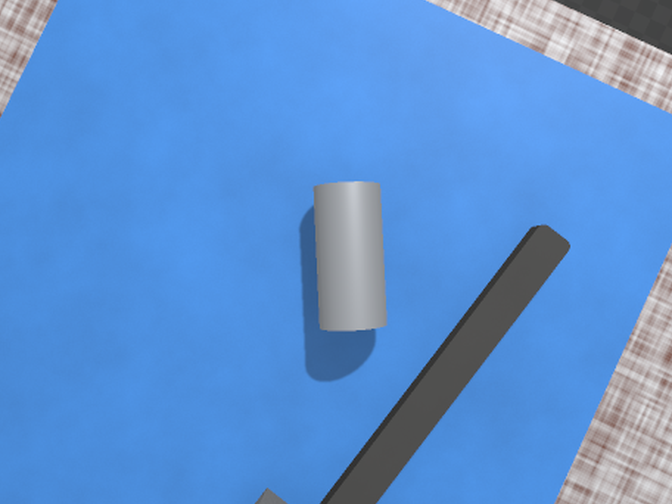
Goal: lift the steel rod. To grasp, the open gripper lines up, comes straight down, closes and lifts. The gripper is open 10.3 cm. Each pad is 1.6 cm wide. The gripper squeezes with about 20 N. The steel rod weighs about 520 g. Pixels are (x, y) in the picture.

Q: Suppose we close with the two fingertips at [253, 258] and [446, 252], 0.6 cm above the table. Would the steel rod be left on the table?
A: No
